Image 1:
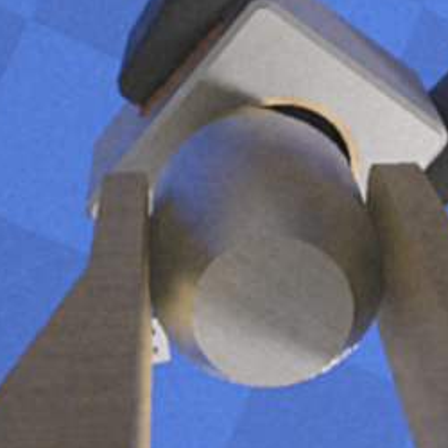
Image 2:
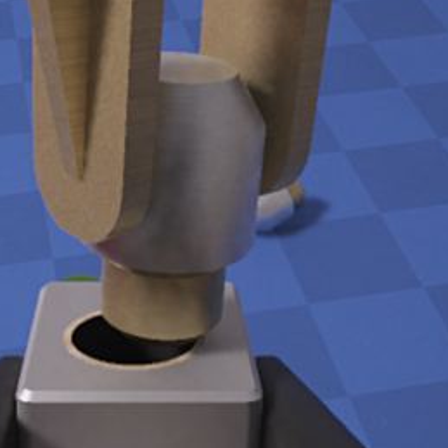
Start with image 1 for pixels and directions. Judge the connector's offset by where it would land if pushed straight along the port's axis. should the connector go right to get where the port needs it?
yes

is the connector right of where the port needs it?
no

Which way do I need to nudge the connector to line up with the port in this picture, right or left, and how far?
Right, 3.9 mm

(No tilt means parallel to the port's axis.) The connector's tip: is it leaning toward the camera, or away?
away

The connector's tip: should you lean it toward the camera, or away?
toward

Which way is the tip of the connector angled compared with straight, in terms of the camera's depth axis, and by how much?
Away from the camera, 5.0°

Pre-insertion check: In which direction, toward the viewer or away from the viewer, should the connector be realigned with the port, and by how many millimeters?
Away from the viewer, 1.4 mm
